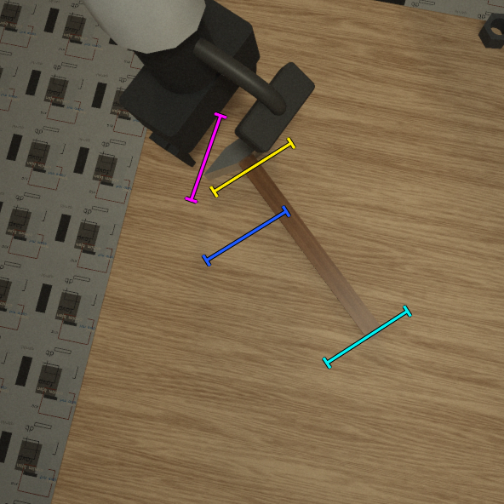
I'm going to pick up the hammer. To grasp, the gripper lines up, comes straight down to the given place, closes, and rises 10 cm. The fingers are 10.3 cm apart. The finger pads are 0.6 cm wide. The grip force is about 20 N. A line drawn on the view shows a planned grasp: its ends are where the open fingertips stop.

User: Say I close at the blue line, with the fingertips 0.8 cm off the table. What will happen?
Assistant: A finger hits the hammer on the way in.
